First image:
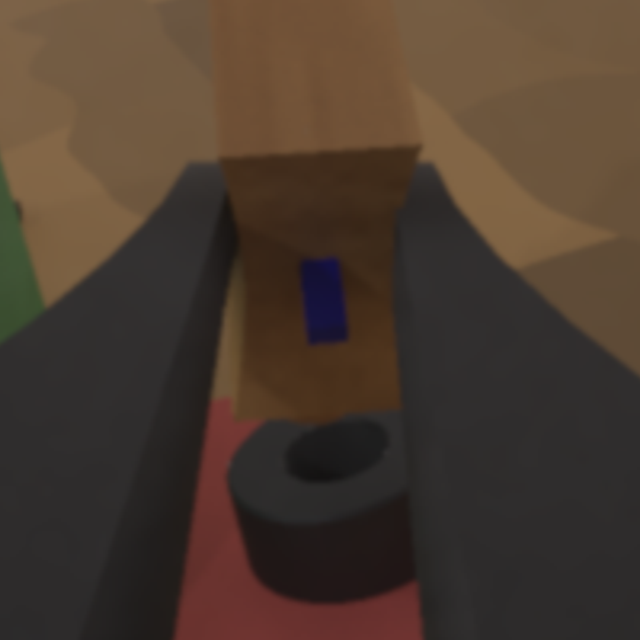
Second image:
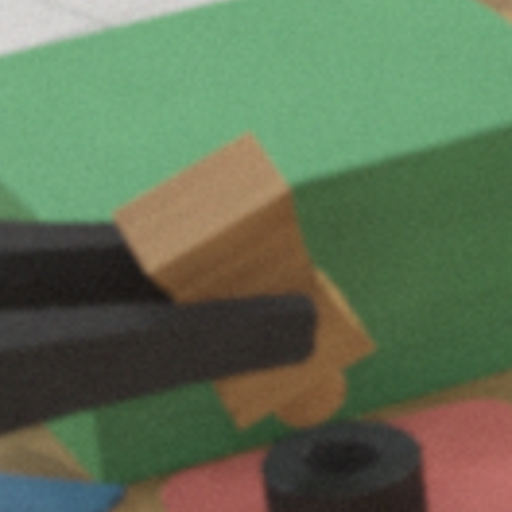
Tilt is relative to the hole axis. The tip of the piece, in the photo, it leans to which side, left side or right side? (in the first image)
left
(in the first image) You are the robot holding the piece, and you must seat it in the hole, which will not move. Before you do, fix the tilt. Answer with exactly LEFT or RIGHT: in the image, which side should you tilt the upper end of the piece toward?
LEFT
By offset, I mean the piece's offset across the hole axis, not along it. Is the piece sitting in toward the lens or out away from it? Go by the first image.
in
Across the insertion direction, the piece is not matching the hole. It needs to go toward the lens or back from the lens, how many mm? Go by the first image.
Back from the lens, 3.1 mm.
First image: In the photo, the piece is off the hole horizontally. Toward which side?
The left side
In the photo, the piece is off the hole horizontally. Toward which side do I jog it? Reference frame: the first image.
The right side
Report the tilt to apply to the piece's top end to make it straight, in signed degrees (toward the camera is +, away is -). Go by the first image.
-22°
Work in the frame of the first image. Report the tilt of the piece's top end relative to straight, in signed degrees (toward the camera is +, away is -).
+22°
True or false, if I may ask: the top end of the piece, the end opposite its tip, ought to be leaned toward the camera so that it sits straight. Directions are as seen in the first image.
False
